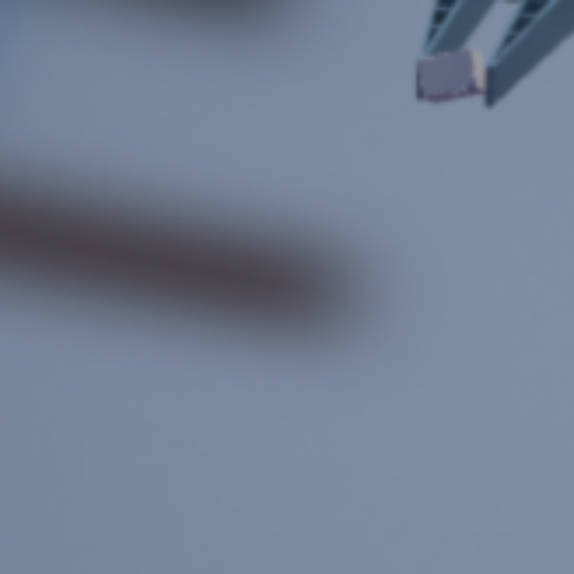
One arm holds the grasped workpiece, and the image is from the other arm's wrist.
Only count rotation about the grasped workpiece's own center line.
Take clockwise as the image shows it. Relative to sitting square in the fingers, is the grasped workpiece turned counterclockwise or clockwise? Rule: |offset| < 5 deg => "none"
Counterclockwise

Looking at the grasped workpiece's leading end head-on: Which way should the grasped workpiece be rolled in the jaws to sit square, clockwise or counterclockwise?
Clockwise

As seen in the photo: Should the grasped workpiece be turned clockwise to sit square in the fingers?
Yes

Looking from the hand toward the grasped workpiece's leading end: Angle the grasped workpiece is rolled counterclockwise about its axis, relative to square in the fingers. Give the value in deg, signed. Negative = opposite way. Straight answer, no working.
-18
